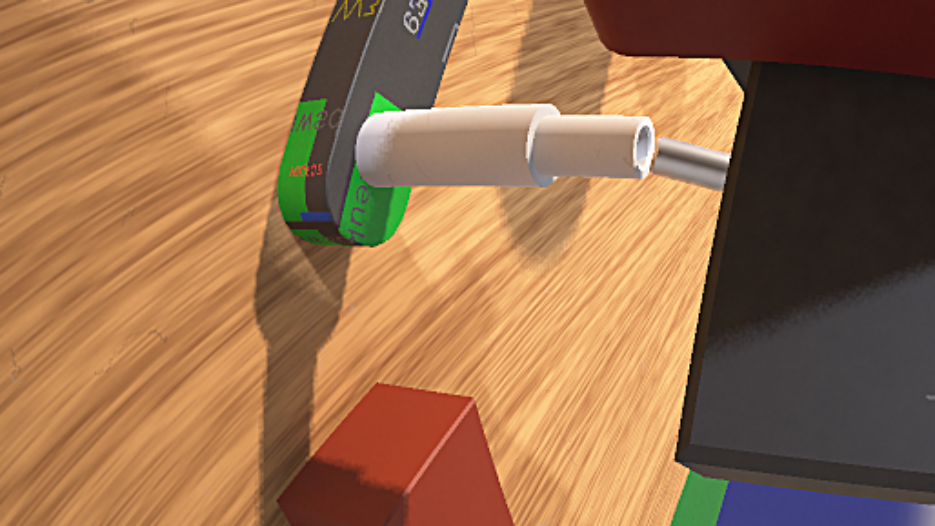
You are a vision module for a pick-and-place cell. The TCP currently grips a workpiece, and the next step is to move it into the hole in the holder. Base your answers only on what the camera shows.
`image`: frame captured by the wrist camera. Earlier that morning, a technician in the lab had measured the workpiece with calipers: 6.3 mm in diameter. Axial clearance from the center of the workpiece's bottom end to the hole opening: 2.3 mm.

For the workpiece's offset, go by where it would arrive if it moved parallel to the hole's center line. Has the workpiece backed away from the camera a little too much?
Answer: No

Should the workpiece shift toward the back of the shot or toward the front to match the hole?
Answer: Toward the back
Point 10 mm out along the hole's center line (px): (704, 150)
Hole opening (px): (644, 147)
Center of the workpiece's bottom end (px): (653, 154)

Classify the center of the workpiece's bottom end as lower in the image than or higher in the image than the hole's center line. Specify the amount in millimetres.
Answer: Lower, 1 mm

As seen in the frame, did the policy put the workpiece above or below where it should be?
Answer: Below
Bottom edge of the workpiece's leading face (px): (649, 170)

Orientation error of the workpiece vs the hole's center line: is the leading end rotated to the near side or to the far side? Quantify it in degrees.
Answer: Near side, 17 deg

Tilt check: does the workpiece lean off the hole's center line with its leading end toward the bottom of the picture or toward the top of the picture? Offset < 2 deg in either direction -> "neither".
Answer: Up

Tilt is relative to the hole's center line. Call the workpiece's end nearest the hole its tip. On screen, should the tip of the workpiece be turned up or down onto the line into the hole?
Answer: down
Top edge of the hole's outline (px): (645, 127)
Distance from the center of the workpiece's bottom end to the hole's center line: 2 mm
